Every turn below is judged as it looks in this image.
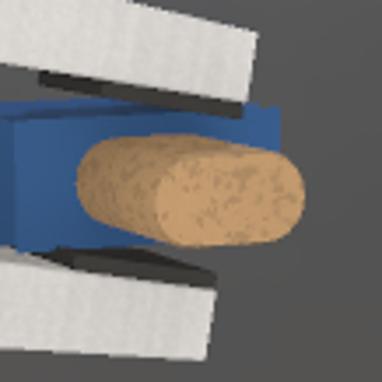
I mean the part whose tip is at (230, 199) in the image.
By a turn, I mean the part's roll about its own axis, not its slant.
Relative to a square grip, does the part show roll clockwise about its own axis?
No

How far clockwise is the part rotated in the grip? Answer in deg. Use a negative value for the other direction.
-11
